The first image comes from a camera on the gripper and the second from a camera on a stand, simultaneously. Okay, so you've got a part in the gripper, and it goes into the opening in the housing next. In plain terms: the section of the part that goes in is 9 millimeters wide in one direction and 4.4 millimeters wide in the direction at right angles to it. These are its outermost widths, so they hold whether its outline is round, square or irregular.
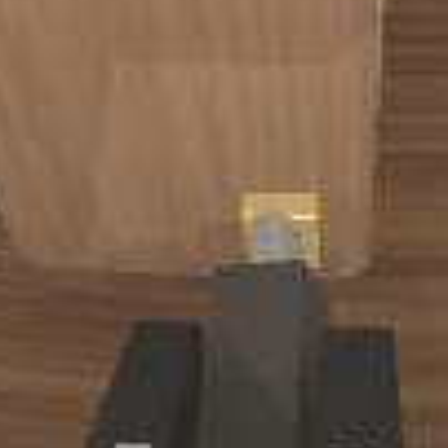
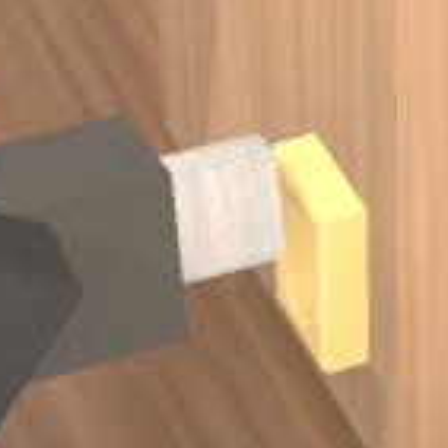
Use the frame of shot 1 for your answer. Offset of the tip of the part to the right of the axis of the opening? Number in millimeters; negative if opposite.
-0.5
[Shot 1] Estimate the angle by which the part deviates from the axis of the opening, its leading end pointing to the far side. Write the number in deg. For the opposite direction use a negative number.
1.4
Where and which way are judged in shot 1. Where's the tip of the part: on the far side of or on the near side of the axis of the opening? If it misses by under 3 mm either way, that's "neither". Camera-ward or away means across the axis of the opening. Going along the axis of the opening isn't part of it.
Near side
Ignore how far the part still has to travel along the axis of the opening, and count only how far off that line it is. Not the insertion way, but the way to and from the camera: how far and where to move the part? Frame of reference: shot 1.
6.3 mm farther from the camera
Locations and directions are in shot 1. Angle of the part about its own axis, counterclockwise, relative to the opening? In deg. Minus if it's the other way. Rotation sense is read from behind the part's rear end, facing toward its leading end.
13.2
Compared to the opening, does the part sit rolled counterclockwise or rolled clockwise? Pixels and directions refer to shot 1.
Counterclockwise
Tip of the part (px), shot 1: [277, 230]
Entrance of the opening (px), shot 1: [281, 244]
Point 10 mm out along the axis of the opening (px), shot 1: [278, 315]
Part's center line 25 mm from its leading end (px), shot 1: [264, 423]
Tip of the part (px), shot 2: [269, 195]
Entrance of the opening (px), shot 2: [296, 261]
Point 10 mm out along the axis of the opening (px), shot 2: [155, 304]
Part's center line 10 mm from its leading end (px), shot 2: [124, 233]
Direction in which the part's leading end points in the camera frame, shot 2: [0.87, -0.20, 0.45]
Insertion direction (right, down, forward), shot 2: [0.86, -0.23, 0.45]
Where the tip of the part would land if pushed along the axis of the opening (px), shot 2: [293, 188]
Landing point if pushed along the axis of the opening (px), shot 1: [278, 218]
